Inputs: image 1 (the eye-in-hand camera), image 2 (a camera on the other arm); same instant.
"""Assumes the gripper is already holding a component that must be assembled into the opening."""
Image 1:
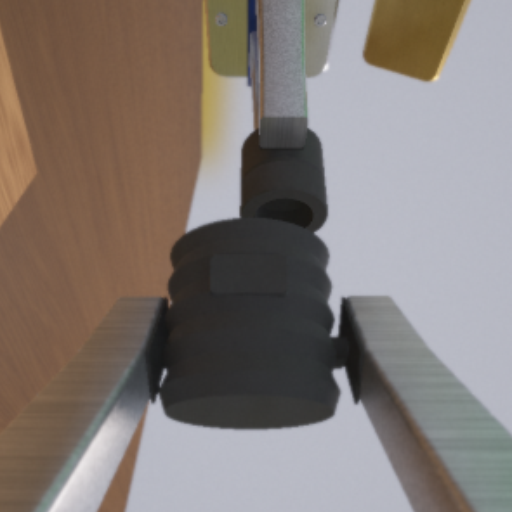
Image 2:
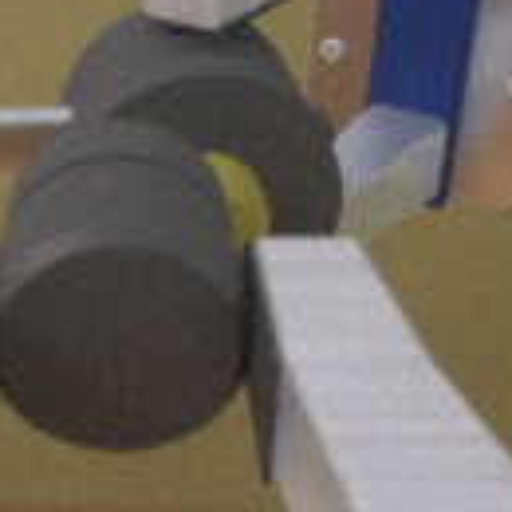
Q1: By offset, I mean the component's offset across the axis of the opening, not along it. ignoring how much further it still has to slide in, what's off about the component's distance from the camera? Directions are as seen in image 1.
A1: it's too close
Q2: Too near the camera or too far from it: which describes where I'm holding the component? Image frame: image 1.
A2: Too near the camera.
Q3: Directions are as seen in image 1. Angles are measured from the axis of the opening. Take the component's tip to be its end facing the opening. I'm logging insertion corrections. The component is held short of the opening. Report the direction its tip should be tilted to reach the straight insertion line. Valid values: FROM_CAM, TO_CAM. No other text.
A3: FROM_CAM
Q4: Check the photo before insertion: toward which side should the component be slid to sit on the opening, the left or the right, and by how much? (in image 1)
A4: The right, 8.2 mm
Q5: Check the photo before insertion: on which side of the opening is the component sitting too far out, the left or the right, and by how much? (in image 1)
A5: The left, 8.2 mm
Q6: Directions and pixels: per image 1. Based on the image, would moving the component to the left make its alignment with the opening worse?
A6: Yes
